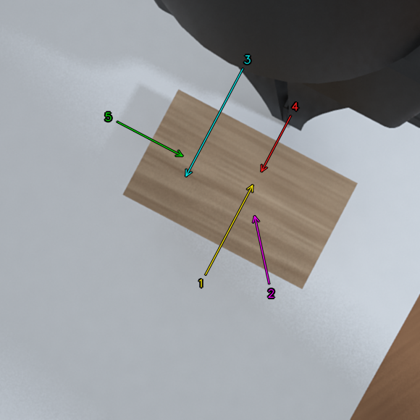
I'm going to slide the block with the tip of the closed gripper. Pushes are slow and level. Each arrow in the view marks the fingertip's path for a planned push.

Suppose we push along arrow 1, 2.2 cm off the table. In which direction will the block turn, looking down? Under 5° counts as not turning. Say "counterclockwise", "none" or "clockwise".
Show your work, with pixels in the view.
The push goes from (205, 274) to (252, 185).
In the view, it goes mostly up.
The center of mass is at (246, 191).
The push's line passes through the center of mass.
Pushing up, through the center of mass, slides it with almost no turn.
Answer: none
